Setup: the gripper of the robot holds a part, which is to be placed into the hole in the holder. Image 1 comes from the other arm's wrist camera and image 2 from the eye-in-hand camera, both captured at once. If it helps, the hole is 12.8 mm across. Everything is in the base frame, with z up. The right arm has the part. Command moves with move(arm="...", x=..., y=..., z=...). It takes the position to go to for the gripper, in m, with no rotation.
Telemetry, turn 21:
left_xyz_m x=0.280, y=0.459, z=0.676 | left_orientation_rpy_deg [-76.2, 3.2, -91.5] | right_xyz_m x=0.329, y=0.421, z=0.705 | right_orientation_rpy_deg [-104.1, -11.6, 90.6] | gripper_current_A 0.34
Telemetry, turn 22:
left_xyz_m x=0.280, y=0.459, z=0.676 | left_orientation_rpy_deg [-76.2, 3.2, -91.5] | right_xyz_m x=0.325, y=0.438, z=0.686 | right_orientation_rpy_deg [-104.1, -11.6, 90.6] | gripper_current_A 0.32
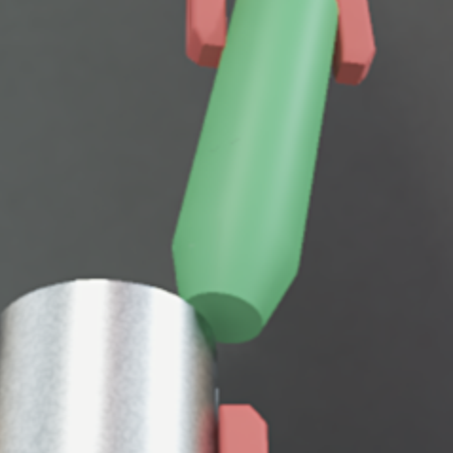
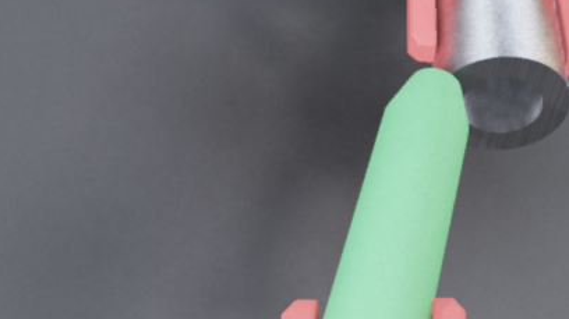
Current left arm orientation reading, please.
[-76.2, 3.2, -91.5]
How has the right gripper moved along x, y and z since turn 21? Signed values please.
x=-0.004, y=0.017, z=-0.019
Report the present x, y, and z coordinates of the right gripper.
x=0.325, y=0.438, z=0.686
